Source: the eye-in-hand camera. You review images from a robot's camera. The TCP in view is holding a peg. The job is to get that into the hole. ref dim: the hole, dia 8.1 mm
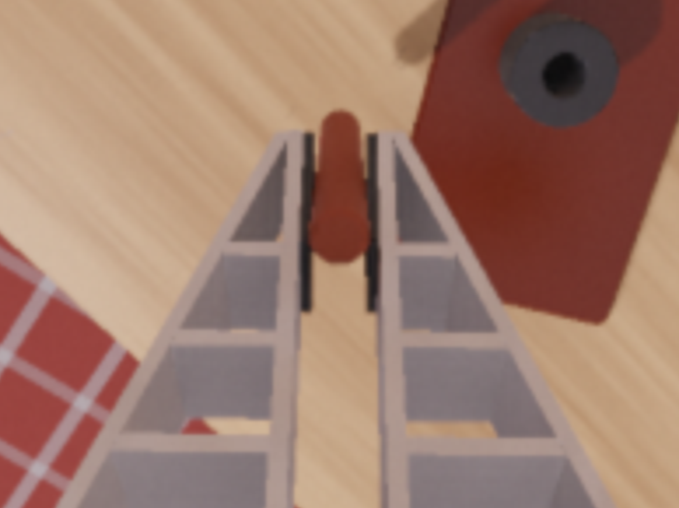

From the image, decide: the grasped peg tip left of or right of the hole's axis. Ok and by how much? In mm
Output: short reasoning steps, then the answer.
Leading end at [340, 128], hole at [565, 74]
Gap along the axis ≈ 0.2 mm
Pushed straight in, it lands at [340, 128]
Its miss has a component of 222.7 px left
Scale that way ≈ 5.38 px/mm
Offset = 222.7 / 5.38 = 41.4 mm
So: 41.4 mm left
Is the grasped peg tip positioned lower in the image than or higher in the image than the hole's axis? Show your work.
Leading end at [340, 128], hole at [565, 74]
Gap along the axis ≈ 0.2 mm
Pushed straight in, it lands at [340, 128]
Its miss has a component of 54.1 px down in the image
Scale that way ≈ 5.33 px/mm
Offset = 54.1 / 5.33 = 10.2 mm
So: lower
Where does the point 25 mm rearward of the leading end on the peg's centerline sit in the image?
[340, 159]
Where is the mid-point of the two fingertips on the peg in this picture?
[340, 170]
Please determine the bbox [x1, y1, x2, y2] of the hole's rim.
[543, 53, 587, 96]
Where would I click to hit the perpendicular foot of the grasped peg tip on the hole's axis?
[565, 75]
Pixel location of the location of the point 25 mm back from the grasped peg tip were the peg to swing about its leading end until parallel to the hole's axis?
[340, 159]
